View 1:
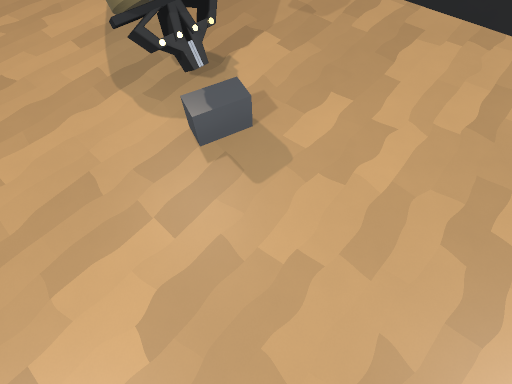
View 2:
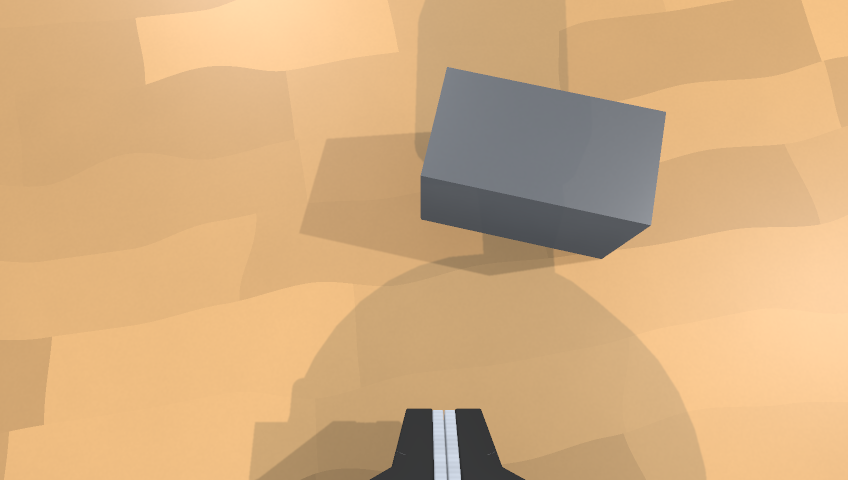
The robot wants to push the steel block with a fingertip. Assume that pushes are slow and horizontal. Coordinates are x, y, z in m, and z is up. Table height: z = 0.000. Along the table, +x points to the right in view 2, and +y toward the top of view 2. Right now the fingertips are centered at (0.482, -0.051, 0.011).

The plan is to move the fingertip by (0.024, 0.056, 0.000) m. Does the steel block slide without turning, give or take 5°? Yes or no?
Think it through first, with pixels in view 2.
The push goes from (442, 459) to (548, 189).
In view 2, it goes mostly up.
The center of mass is at (530, 171). Projected to the push's height, it's at (527, 177).
The push's line passes right of the center of mass.
Pushing up, right of the center of mass, turns it counterclockwise.
Answer: No
